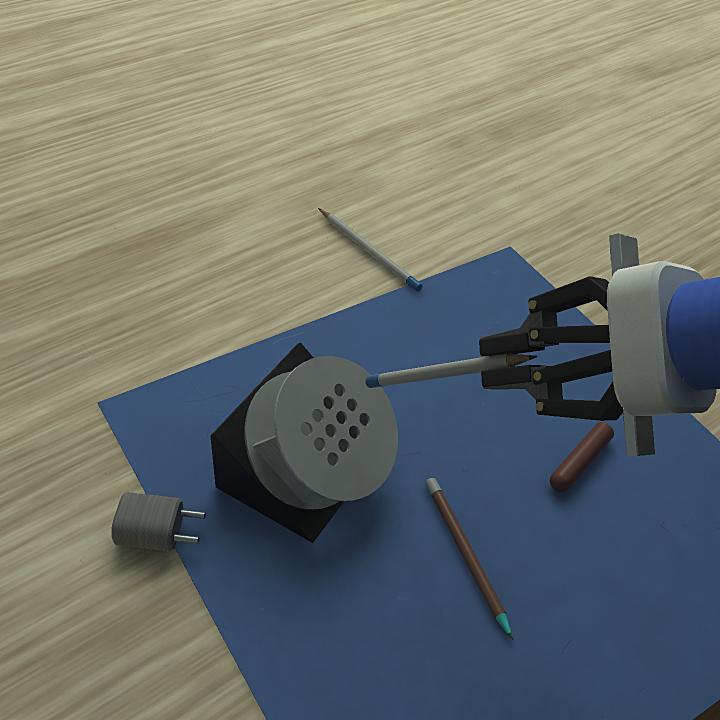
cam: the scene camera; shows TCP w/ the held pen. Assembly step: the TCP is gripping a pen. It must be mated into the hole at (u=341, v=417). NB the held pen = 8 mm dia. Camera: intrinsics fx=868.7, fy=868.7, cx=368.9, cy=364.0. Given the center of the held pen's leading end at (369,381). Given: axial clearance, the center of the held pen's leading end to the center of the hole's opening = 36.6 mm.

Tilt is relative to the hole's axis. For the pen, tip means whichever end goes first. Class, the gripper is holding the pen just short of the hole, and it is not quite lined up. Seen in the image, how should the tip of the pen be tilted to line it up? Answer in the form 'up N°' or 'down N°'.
down 9°
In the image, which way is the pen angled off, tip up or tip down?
Tip up
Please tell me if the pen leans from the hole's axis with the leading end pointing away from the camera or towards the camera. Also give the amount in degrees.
away, 3°
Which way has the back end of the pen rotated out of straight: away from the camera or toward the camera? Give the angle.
Toward the camera, 3°
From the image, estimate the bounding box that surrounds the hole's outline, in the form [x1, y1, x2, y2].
[336, 410, 347, 424]
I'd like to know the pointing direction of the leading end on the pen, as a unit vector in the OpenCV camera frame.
[-0.60, 0.11, 0.79]
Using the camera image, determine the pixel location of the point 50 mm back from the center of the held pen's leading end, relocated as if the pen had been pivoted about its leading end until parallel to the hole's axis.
(419,360)
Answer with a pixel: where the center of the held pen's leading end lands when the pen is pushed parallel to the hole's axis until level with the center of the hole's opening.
(336,395)
